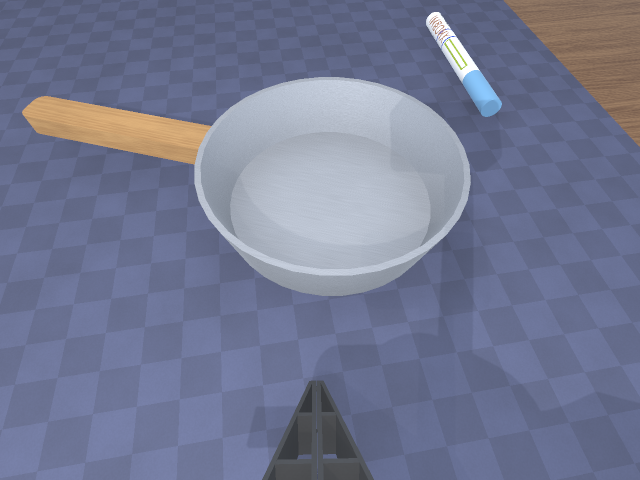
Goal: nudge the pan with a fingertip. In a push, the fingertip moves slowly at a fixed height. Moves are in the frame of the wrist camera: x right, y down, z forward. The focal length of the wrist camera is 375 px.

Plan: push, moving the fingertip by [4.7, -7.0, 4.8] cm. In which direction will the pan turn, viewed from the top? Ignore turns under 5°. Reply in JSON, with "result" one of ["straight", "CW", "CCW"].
{"result": "CCW"}
